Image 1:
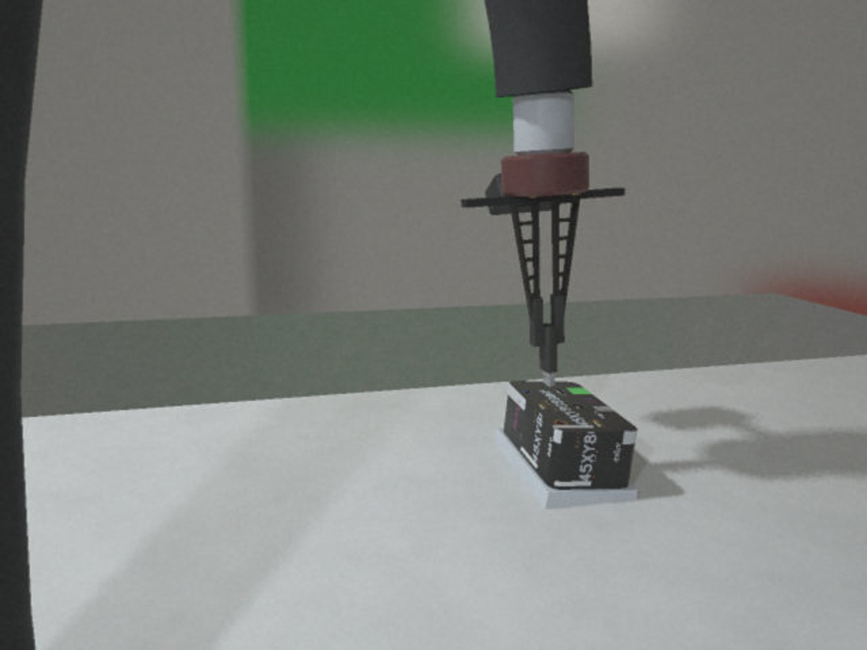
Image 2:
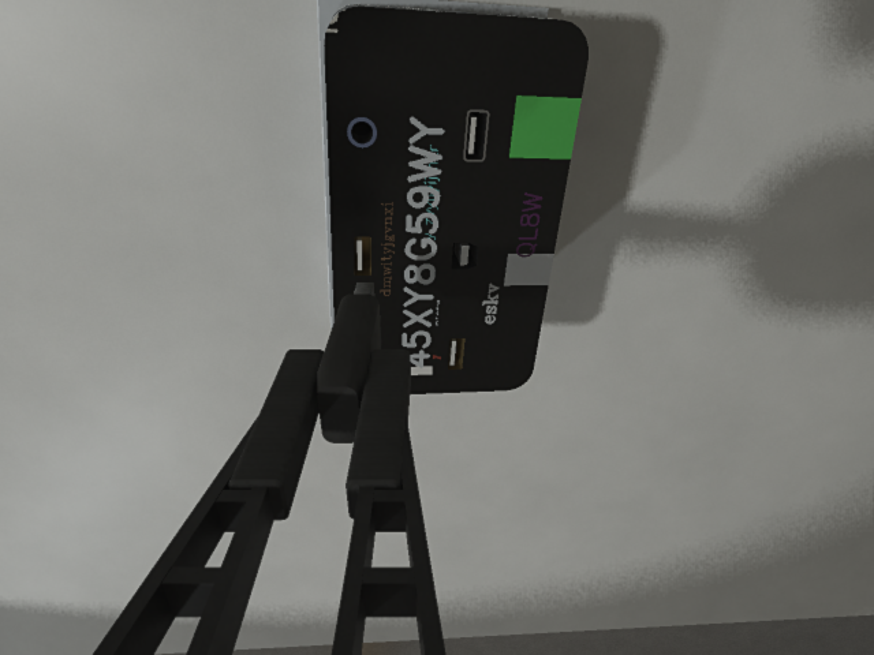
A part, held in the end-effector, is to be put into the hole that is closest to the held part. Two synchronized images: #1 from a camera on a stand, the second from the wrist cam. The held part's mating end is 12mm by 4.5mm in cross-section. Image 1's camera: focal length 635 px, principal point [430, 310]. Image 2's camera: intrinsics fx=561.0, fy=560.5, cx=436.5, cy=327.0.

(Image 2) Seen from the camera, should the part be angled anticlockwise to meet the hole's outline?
No
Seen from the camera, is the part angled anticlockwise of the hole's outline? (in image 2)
Yes
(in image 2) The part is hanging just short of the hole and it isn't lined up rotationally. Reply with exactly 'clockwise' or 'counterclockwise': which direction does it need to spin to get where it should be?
clockwise
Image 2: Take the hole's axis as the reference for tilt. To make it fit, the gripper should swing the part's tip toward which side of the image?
Left
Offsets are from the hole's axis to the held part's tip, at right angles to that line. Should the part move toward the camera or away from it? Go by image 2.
toward
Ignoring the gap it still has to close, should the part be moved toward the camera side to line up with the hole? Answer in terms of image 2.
Yes
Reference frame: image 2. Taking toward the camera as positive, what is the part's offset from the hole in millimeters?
-4.5 mm
